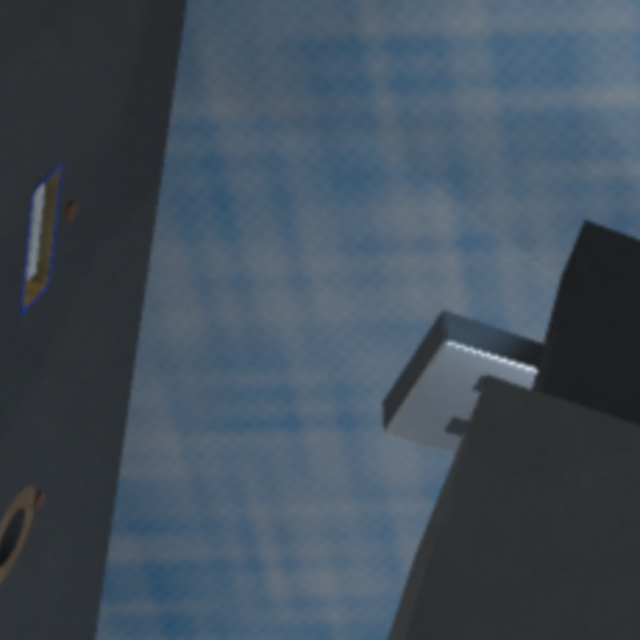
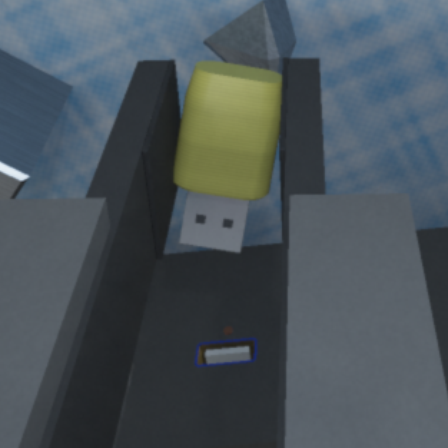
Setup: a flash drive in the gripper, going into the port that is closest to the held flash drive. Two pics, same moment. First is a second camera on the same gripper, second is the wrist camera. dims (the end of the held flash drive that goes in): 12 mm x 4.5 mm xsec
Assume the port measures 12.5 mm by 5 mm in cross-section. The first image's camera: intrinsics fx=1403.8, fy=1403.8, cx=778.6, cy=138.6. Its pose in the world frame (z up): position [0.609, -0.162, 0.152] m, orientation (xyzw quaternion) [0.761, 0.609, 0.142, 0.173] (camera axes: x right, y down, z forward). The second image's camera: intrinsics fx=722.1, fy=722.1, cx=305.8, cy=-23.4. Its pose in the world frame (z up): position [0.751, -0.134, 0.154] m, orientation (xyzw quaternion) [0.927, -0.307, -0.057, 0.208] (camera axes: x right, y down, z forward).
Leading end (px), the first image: (412, 372)
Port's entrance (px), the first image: (41, 239)
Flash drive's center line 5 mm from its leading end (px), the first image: (462, 387)
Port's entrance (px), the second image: (226, 352)
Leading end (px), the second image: (210, 243)
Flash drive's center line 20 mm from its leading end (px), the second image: (227, 146)
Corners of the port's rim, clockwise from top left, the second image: (199, 344), (255, 339), (254, 359), (196, 365)
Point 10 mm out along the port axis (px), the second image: (219, 320)
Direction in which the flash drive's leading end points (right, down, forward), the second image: [-0.17, 0.98, 0.13]
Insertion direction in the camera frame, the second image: [0.11, 0.90, 0.42]
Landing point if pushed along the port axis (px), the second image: (236, 360)
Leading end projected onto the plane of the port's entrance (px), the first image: (26, 275)
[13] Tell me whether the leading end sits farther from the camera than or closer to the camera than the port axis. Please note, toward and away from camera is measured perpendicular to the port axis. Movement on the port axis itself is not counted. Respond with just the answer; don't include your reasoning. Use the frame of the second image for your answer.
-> Closer
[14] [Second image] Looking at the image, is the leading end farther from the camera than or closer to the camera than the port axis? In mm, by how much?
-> 2.8 mm closer
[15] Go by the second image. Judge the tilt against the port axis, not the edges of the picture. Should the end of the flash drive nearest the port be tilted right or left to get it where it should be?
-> right
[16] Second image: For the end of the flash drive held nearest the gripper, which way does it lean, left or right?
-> right
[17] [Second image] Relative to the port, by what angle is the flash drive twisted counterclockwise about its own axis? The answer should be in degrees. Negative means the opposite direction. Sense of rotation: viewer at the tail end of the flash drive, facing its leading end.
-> -1
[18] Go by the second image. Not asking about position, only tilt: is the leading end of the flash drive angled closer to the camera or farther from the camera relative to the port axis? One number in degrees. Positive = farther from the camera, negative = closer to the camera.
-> -13
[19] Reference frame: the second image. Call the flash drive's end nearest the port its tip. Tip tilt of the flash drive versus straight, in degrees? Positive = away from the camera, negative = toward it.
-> -13°
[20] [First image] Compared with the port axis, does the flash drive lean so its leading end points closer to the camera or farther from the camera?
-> Closer
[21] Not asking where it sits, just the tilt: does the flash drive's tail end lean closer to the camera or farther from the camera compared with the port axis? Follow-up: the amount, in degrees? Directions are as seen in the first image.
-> 23° farther
